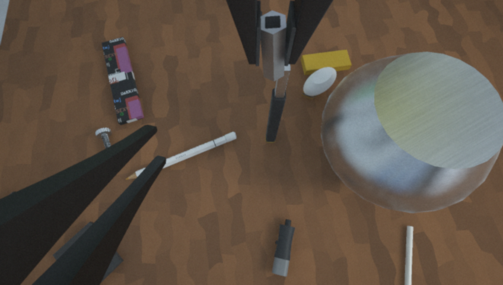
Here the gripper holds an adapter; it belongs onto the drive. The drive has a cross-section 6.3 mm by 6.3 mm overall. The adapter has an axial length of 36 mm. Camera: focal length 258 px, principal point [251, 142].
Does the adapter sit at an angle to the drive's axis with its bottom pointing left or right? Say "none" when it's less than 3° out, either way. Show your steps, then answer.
Bottom at [273, 71]
30 mm back along its center line: [272, 32]
If it were straight, that would be at [279, 32]
The difference has a component of 6.1 px left
At about 2.21 px/mm, that's 6.1 / 2.21 = 2.8 mm
Its rear end leans asin(2.8 / 30) = 5° that way, so its bottom points right
Answer: Right
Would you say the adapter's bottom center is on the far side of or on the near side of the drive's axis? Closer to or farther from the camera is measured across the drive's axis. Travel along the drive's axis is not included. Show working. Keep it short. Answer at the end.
Bottom at [273, 71], drive at [284, 65]
Gap along the axis ≈ 6.4 mm
Pushed straight on, it lands at [272, 78]
Its miss has a component of 13.9 px to the near side
Scale that way ≈ 1.45 px/mm
Offset = 13.9 / 1.45 = 9.6 mm
Answer: Near side
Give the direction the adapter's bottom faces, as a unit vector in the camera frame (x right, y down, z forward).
[0.09, 0.34, 0.94]
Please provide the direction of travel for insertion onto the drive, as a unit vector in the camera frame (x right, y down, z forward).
[0.00, 0.33, 0.94]
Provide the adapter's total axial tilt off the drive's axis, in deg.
5°
